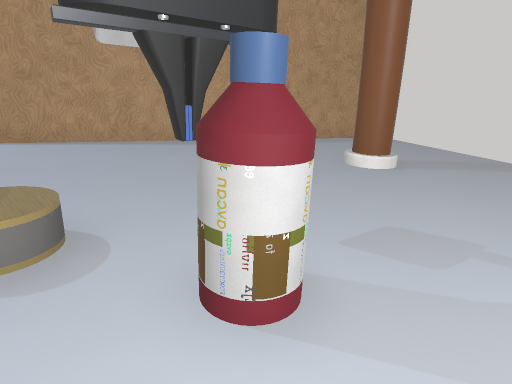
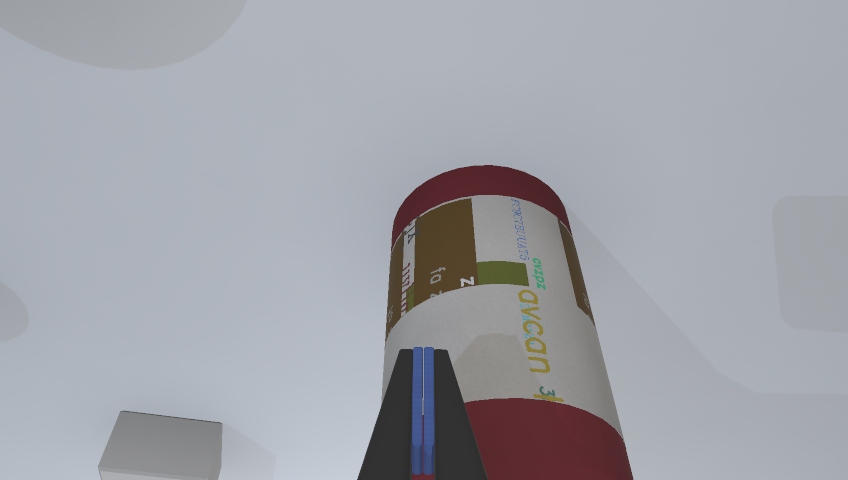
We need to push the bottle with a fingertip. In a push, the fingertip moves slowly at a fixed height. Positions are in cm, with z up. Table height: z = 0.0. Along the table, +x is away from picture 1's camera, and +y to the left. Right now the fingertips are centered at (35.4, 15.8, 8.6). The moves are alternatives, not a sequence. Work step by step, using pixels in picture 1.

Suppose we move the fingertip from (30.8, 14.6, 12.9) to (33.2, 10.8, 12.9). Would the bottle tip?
Center of mass: (253, 200)
Path: (188, 55) to (274, 63)
The push is 12.9 cm up, and the edge of the base is 3.1 cm past the center of mass.
Tipping takes table friction over about 0.2, and most tables have more.
Answer: Yes

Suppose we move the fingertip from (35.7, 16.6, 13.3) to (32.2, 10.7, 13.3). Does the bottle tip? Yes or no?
Center of mass: (253, 200)
Path: (170, 55) to (278, 52)
The push is 13.3 cm up, and the edge of the base is 3.1 cm past the center of mass.
Tipping takes table friction over about 0.2, and most tables have more.
Answer: Yes

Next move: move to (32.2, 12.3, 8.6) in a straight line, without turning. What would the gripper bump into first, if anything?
Path of the gripper's tip: (185, 139) to (240, 151)
Height above the table: 8.6 cm to 8.6 cm
After 1.2 cm, a finger hits the bottle at (212, 121).
Answer: The bottle
